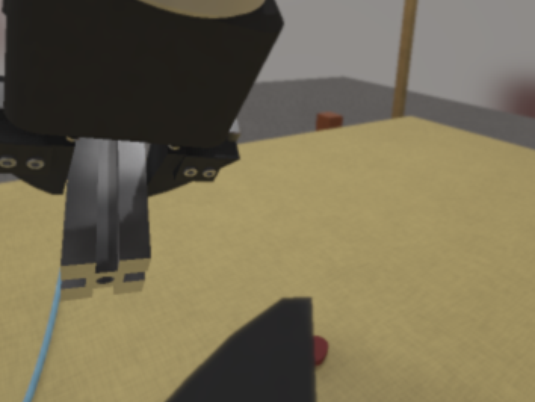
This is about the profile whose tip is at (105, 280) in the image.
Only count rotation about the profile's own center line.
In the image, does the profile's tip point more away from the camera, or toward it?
Toward
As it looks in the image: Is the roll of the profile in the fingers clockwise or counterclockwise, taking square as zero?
Counterclockwise
